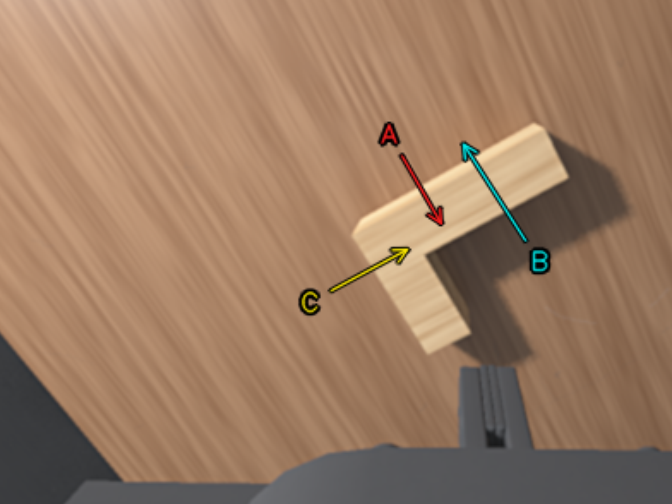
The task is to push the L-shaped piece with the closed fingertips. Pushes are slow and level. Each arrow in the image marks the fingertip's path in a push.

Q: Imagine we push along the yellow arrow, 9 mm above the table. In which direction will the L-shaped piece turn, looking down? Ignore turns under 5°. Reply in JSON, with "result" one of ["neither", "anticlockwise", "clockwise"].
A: {"result": "neither"}

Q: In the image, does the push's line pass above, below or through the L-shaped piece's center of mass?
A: Through it

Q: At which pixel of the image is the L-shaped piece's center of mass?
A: (447, 231)

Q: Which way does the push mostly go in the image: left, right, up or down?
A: right

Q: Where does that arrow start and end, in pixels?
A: From (330, 290) to (407, 249)
